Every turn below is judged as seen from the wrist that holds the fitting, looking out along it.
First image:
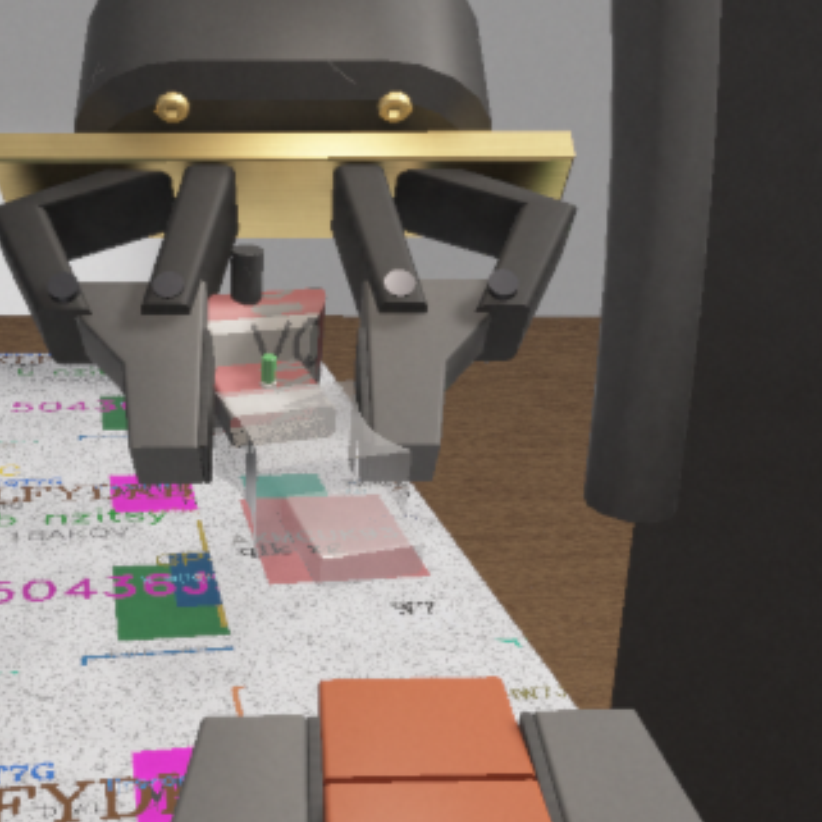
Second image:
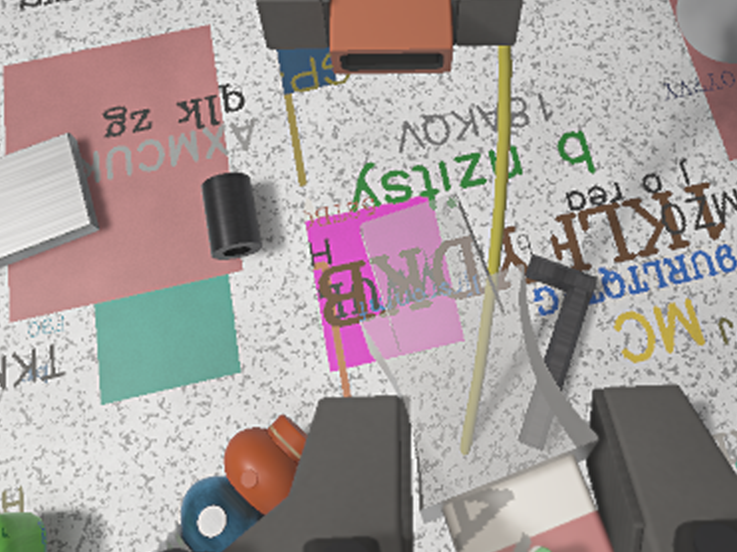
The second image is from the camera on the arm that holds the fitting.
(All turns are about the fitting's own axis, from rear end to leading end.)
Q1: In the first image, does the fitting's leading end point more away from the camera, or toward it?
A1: toward
